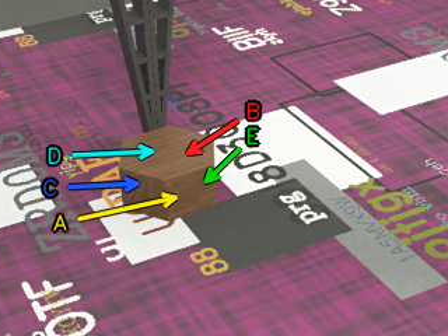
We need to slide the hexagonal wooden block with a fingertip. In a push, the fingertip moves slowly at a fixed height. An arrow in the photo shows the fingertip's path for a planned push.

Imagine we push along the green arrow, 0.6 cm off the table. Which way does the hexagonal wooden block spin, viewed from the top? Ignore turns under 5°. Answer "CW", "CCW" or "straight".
CW
